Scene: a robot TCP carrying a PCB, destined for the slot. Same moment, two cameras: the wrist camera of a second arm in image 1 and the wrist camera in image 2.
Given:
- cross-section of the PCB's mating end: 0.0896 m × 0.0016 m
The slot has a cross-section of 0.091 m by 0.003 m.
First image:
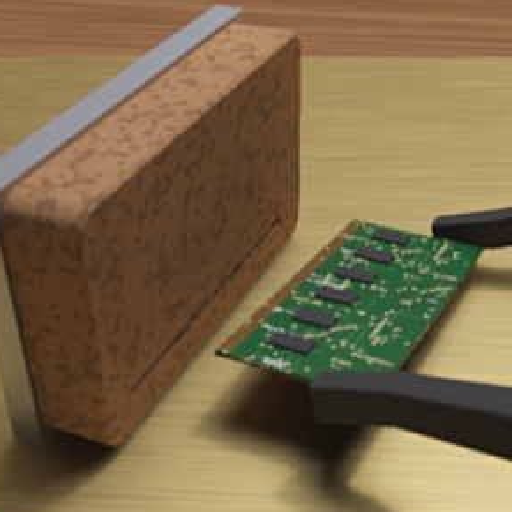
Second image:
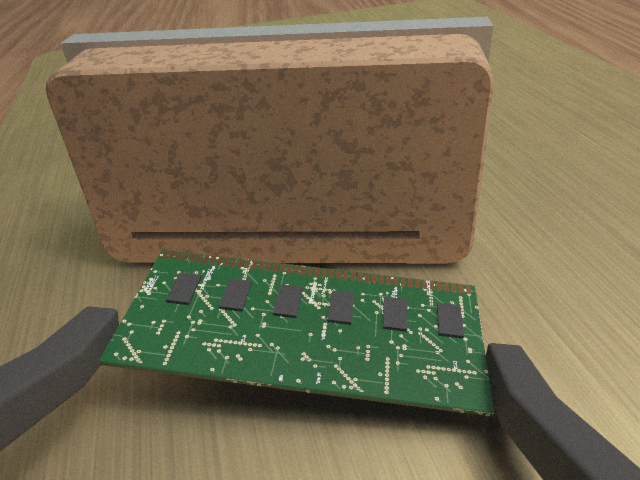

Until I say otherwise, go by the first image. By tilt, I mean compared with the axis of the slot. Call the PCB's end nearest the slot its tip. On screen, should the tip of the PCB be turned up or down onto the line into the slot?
down
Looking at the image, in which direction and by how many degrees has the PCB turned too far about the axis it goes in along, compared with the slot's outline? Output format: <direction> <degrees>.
clockwise 6
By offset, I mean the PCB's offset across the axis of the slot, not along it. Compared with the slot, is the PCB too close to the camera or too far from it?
Too far
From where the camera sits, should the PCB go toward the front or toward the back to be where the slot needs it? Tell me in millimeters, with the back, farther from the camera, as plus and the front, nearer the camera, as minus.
-12.0 mm
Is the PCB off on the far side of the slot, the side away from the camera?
Yes
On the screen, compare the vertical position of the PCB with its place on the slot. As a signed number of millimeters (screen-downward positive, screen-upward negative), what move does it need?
+9.2 mm
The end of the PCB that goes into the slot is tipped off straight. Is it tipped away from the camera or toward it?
away
